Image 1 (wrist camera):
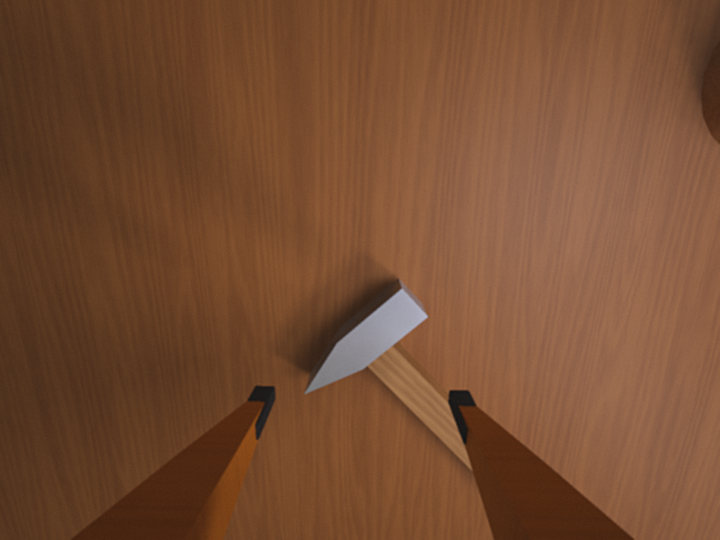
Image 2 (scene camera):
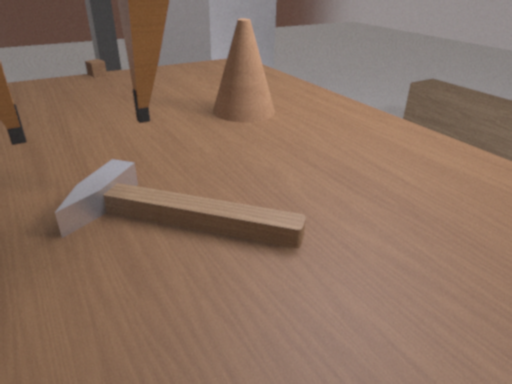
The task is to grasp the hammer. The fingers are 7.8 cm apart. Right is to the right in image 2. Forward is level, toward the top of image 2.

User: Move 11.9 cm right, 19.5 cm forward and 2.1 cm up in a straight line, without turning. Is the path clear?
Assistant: Yes.
